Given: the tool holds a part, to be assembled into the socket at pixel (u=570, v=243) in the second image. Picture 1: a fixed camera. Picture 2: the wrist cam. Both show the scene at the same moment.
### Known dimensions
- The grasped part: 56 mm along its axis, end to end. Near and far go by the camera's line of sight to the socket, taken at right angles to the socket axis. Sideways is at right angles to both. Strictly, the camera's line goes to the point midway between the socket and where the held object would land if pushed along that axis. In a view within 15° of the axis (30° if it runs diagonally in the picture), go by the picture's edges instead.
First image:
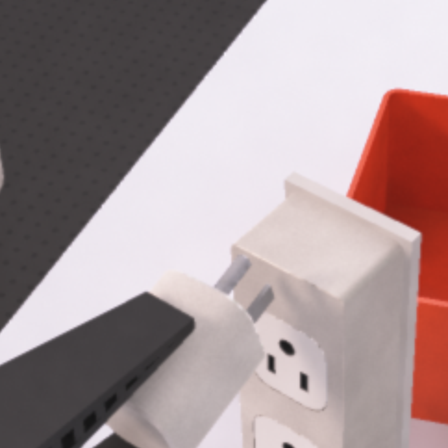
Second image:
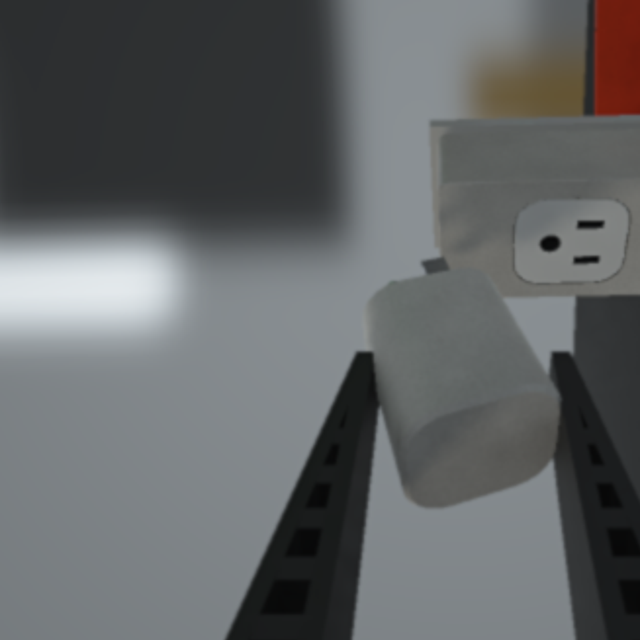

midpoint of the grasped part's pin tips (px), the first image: (249, 270)
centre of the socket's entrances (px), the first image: (287, 361)
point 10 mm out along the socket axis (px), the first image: (266, 380)
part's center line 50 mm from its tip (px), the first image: (143, 408)
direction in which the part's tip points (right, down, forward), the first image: [0.57, -0.76, 0.32]
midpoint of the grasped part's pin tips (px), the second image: (414, 282)
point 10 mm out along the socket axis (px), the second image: (577, 265)
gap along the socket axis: 12 mm
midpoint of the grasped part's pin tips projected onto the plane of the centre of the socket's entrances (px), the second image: (416, 255)
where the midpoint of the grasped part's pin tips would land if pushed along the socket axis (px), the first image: (275, 248)
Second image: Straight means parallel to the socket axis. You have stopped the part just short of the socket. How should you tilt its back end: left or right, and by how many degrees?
Left, 17°
